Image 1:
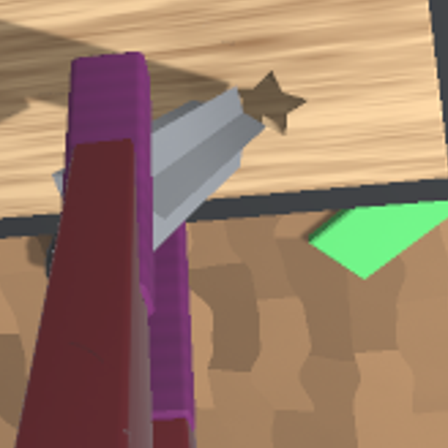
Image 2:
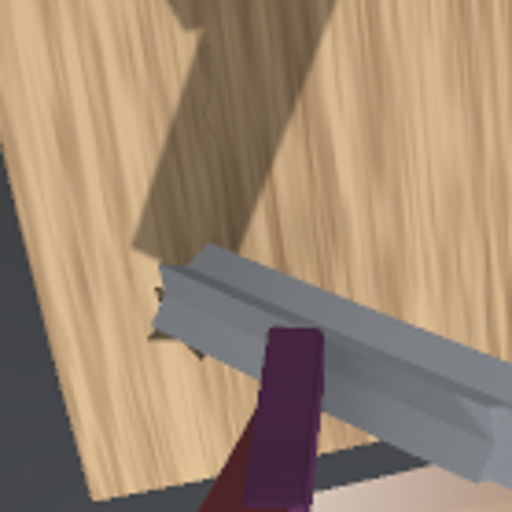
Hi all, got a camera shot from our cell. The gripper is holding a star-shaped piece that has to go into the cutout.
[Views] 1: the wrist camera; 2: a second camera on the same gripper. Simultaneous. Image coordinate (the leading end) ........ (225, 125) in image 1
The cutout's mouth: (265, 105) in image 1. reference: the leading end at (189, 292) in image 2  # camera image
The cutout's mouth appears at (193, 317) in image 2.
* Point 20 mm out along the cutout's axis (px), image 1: (265, 182)
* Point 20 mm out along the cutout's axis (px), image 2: (214, 399)
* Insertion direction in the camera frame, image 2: [-0.28, -0.38, 0.88]
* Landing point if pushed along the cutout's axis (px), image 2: (185, 276)
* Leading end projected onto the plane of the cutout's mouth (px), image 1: (226, 110)
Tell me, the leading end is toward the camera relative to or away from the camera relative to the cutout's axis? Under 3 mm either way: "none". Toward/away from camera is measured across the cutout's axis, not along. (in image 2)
Toward
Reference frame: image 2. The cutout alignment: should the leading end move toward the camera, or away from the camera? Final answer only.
Away
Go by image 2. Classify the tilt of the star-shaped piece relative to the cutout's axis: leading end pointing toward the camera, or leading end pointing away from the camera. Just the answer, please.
Away
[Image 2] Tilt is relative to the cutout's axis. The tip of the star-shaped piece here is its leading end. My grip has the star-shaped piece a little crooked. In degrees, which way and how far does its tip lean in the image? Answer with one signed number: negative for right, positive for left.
30°
